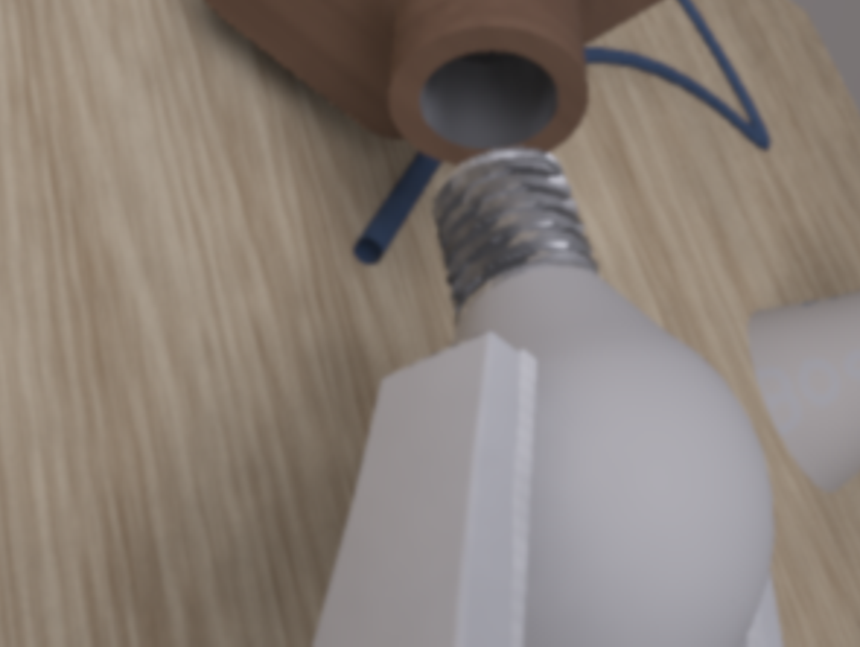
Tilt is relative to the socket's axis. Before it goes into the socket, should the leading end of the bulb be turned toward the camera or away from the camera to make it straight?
away

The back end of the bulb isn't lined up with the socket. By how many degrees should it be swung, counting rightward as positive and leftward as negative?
-12°

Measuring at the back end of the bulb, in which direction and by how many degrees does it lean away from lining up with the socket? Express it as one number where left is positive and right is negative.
-12°

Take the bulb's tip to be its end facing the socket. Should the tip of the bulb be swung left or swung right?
It should be swung right.

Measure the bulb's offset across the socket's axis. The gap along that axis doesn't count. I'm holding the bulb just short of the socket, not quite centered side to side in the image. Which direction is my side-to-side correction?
Leftward.
